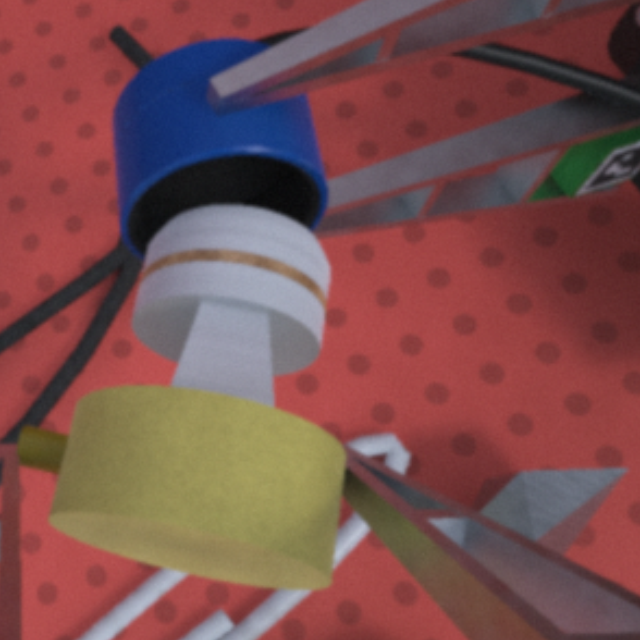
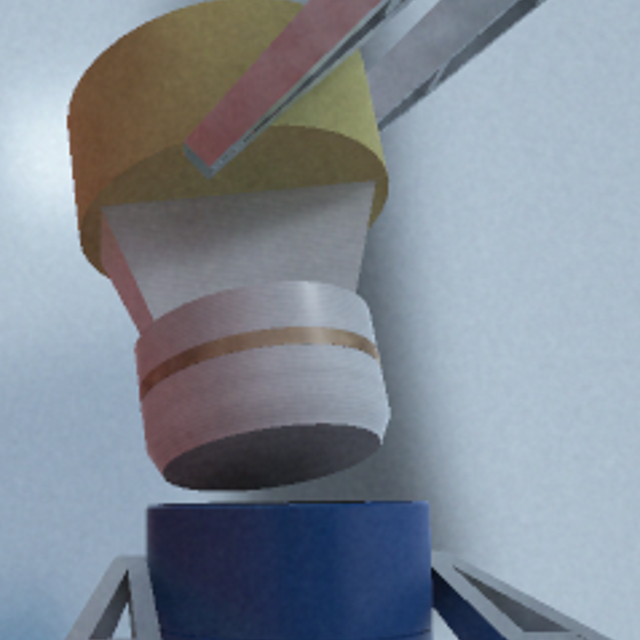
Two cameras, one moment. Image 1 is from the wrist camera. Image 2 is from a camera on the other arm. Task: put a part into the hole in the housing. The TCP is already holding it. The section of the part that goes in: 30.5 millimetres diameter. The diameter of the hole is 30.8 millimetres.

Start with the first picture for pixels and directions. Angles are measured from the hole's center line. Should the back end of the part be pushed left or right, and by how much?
Right, 16°
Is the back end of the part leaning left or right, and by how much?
Left, 16°
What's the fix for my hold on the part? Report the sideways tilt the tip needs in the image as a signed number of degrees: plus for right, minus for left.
-16°
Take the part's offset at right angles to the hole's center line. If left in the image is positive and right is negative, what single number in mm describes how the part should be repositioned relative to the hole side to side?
+2.0 mm
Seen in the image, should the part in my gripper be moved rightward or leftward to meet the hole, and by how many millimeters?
Leftward, 2.0 mm
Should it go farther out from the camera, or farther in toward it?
Farther in toward the camera, 2.6 mm.
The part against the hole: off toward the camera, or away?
away
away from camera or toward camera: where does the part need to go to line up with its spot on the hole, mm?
toward camera, 2.6 mm
